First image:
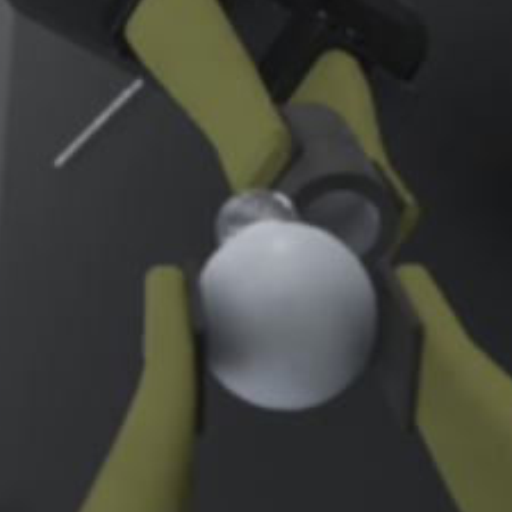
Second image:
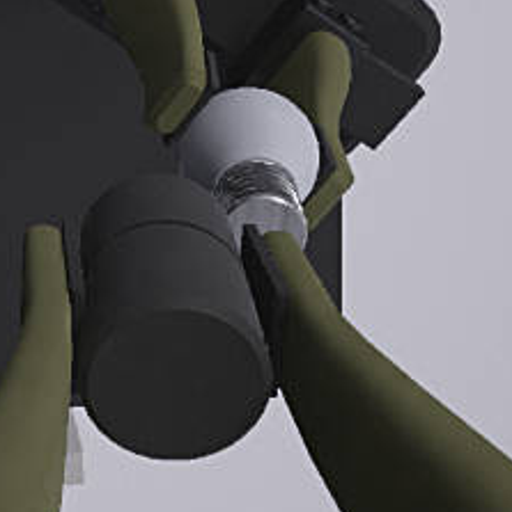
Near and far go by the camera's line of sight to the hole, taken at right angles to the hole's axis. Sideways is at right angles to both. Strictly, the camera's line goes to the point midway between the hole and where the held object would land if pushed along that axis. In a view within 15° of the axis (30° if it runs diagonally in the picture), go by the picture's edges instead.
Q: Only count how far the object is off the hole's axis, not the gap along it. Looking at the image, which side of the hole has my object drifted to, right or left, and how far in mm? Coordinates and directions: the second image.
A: Right, 13.4 mm
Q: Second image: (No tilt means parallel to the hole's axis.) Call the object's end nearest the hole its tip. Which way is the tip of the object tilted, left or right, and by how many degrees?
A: Left, 4 degrees
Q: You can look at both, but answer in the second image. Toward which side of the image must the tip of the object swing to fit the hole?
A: Right
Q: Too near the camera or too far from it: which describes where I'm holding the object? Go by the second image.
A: Too far from it.
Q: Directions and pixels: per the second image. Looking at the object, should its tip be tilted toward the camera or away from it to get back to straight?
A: toward
